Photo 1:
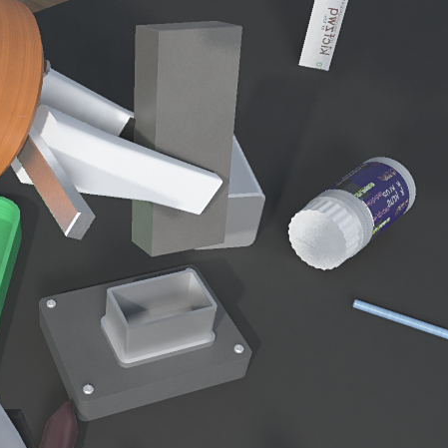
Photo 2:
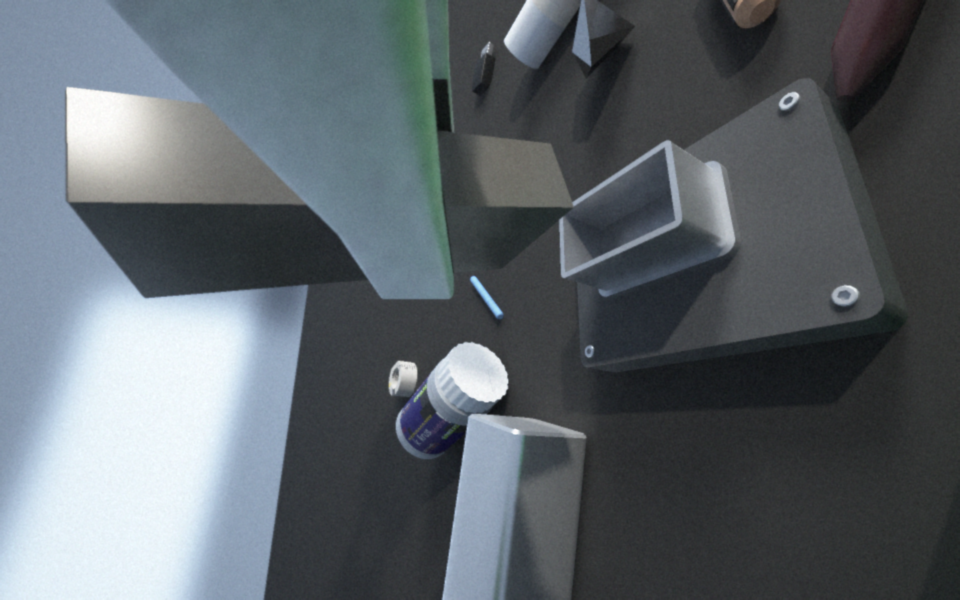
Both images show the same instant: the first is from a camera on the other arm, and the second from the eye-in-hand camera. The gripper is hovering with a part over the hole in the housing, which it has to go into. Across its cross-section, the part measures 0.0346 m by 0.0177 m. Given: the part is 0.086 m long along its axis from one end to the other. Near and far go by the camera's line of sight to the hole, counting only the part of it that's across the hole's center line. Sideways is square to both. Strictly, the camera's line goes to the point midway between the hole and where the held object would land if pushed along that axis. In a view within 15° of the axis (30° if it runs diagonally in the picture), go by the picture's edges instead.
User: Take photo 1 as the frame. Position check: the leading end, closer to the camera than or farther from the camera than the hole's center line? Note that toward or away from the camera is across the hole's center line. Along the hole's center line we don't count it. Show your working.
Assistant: Photo 1: leading end at [177, 242], hole at [161, 298]
Photo 2: leading end at [524, 213], hole at [609, 216]
Let g be the gap along the axis, d the offset away from photo 1's camera, and s the offset to the right in photo 1
s ≈ 3.5 mm
In photo 1 it looks 24.1 mm out along the axis: 0.71 g + 0.71 d - 0.01 s = 24.1
In photo 2 it looks 8.3 mm across the axis (down is positive): 0.97 d + 0.25 s = 8.3
Solving: g = 26.3 mm, d = 7.7 mm
Answer: Farther
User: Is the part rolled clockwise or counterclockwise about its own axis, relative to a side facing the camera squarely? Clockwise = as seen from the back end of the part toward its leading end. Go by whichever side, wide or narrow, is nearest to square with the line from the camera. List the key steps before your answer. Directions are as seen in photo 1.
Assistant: Across its leading end, its midline runs from [141, 249] to [212, 235]
Square to the camera, that would run from [136, 240] to [219, 244]
So it's rolled about 31° counterclockwise
Answer: Counterclockwise
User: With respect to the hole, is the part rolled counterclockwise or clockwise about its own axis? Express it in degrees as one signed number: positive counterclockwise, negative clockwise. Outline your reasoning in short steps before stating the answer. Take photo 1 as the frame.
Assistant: Across its leading end, its midline runs from [141, 249] to [212, 235]
Matched to the hole, that would run from [139, 248] to [214, 236]
So it's rolled about 4° counterclockwise
Answer: 4
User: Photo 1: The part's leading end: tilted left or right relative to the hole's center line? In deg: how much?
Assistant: Right, 5 degrees
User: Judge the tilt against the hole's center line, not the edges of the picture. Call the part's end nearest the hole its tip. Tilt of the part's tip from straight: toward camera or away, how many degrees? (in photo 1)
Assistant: Toward, 18°
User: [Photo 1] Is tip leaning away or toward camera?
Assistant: toward
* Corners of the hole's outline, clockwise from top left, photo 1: [110, 290], [191, 272], [213, 305], [129, 326]
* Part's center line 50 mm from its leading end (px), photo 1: [183, 123]
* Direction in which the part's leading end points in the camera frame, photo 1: [0.00, 0.89, 0.46]
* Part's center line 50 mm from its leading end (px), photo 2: [334, 213]
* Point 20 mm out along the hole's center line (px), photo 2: [558, 193]
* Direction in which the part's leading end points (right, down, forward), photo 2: [0.86, -0.11, 0.50]
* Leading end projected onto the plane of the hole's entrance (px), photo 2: [593, 240]
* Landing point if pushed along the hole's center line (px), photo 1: [171, 287]
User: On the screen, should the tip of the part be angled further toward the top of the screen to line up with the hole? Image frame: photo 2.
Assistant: No
